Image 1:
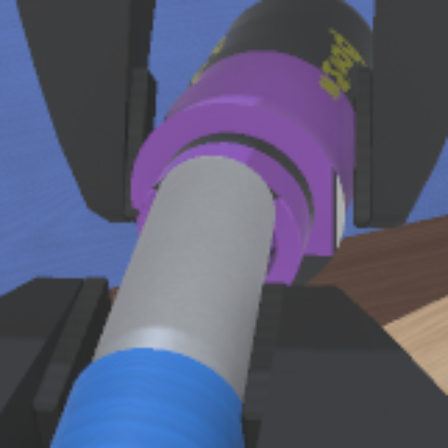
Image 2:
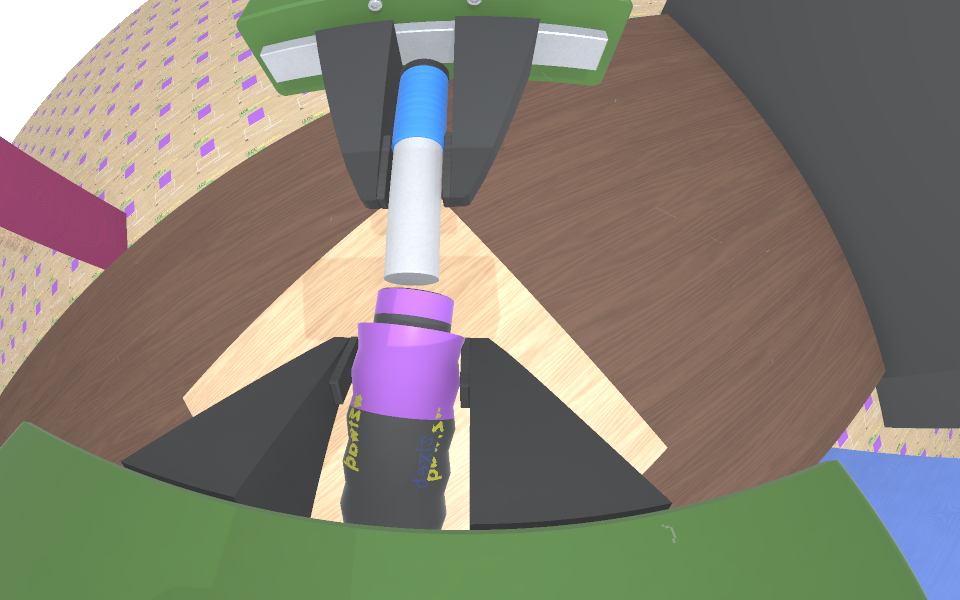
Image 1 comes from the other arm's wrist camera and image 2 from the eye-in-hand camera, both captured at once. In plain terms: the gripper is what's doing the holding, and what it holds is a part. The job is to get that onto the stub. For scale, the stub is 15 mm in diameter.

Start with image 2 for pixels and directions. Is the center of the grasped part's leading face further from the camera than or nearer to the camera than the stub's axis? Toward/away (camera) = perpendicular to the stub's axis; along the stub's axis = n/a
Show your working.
Image 2: leading end at [416, 296], stub at [411, 279]
Image 1: leading end at [218, 242], stub at [215, 210]
Let g be the gap along the axis, d the offset away from image 2's camera, and s the offset to the right in image 2
s ≈ 1.4 mm
In image 2 it looks 4.8 mm out along the axis: 0.97 g + 0.23 d = 4.8
In image 1 it looks -3.8 mm out along the axis: 0.48 g - 0.79 d - 0.38 s = -3.8
Solving: g = 3.5 mm, d = 6.2 mm
Final answer: further
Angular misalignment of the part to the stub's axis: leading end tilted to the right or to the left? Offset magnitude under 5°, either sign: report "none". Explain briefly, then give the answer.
Leading end at [416, 296]
50 mm back along its center line: [396, 470]
If it were straight, that would be at [416, 472]
The difference has a component of 20.3 px to the left
At about 3.55 px/mm, that's 20.3 / 3.55 = 5.7 mm
Its rear end leans asin(5.7 / 50) = 7° that way, so its leading end points to the right
Final answer: right
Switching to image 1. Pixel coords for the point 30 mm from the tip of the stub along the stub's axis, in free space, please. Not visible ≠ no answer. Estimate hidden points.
[242, 117]
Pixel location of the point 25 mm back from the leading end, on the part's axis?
[258, 159]
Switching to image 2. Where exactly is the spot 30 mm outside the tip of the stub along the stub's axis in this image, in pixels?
[410, 392]
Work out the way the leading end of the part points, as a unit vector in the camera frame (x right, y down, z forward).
[0.11, -0.98, 0.20]
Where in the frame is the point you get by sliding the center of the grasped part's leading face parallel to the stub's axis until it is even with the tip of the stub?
[416, 284]
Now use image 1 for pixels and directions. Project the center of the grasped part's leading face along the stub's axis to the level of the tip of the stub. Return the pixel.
[214, 255]
